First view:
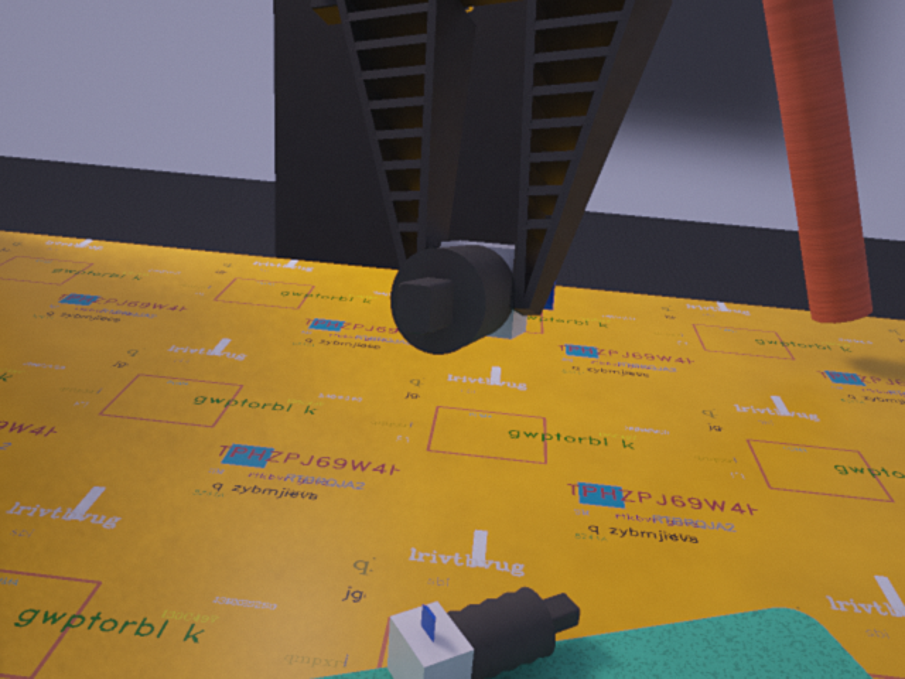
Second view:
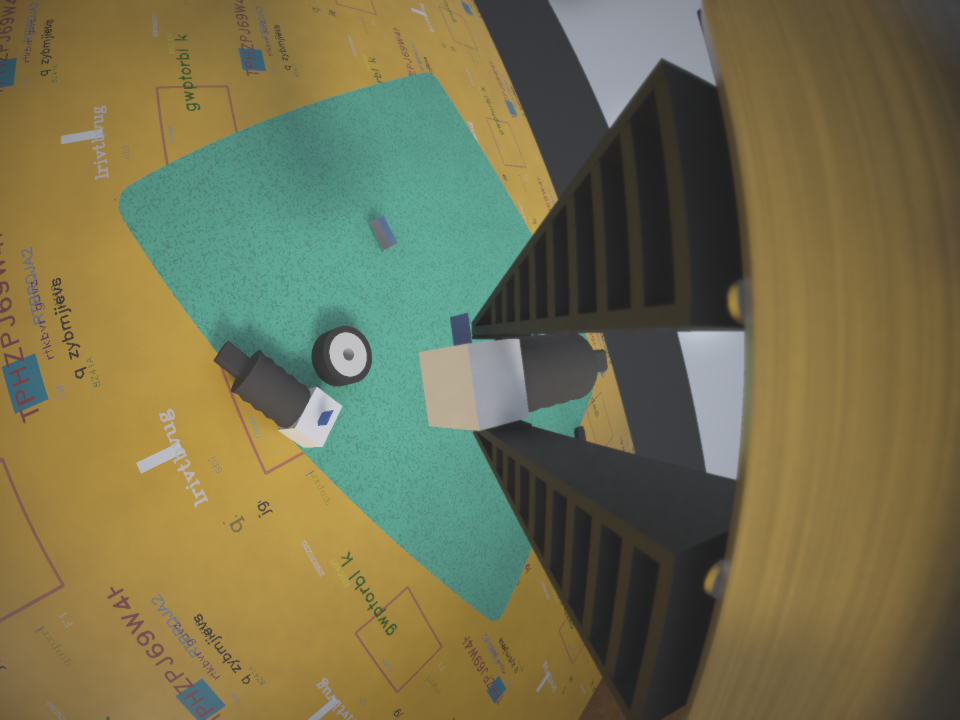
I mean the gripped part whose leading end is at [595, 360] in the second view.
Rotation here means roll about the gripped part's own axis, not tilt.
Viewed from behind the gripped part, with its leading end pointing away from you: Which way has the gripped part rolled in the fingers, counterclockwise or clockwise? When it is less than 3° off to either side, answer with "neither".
counterclockwise

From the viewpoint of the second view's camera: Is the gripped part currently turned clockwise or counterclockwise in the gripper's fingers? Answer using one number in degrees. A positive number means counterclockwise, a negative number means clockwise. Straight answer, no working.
6
